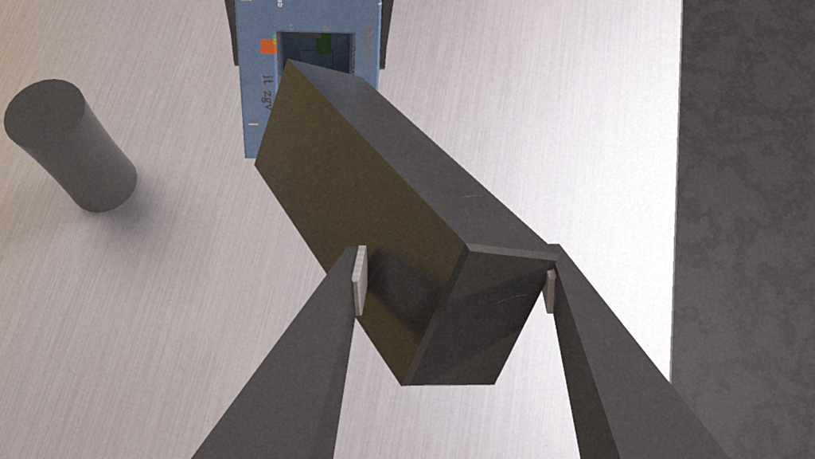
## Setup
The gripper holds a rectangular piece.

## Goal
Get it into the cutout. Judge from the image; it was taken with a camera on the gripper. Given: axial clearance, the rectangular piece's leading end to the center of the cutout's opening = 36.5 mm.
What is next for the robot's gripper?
Tilt the rectangular piece's tail end 21 degrees left and 3 degrees away from the camera, pivoting on its tip. Roll it 20 degrees counterclockwise, as seen from its tail end. Shift the rectangular piece 2 mm right and 2 mm away from the camera. Then slide it straight in.

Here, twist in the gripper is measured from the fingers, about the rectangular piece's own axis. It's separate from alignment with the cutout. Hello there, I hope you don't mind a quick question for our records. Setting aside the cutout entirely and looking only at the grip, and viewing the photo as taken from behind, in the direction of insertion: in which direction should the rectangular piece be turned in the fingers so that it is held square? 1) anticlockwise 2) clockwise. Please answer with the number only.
1

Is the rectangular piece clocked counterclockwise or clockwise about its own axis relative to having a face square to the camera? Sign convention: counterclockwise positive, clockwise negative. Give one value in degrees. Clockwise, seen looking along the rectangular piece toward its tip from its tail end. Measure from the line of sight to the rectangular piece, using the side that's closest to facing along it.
34

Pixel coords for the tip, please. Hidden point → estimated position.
[306, 119]

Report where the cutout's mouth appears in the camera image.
[314, 82]

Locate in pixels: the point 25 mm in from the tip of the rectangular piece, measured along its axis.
[332, 149]

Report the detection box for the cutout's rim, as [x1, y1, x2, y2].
[275, 32, 352, 128]

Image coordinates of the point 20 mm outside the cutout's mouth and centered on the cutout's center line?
[314, 104]

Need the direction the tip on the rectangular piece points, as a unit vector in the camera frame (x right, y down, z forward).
[-0.44, -0.50, 0.75]

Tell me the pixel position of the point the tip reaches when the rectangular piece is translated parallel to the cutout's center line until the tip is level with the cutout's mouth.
[309, 78]

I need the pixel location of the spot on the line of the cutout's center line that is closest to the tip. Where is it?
[313, 124]

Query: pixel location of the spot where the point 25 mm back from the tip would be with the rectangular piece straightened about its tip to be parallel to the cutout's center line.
[304, 153]
